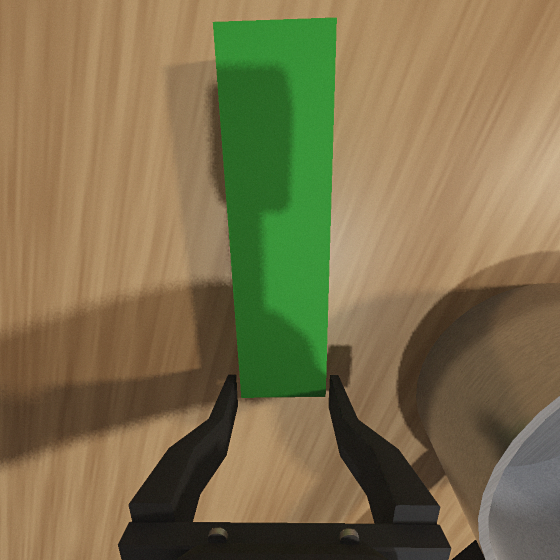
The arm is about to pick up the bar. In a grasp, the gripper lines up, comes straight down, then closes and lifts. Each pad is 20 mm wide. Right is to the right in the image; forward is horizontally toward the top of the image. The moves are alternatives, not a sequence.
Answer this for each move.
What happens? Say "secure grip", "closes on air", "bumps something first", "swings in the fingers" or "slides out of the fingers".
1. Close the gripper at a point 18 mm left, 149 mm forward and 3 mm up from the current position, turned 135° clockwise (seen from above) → slides out of the fingers
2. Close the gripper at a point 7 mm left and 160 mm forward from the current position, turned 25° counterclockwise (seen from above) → slides out of the fingers
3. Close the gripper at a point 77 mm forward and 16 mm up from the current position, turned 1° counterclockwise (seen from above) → closes on air
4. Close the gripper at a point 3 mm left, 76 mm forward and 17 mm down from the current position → bumps something first
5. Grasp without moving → secure grip
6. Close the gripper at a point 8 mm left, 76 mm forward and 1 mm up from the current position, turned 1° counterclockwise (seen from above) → bumps something first
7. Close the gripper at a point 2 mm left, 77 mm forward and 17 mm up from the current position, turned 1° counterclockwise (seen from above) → closes on air
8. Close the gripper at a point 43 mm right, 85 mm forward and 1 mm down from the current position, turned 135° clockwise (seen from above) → bumps something first
